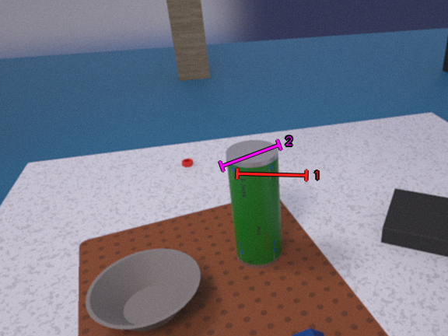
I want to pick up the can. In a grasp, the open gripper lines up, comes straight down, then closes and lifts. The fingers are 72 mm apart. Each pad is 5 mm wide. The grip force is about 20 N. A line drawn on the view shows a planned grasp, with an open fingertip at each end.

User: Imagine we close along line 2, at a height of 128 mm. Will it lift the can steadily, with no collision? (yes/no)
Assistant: yes
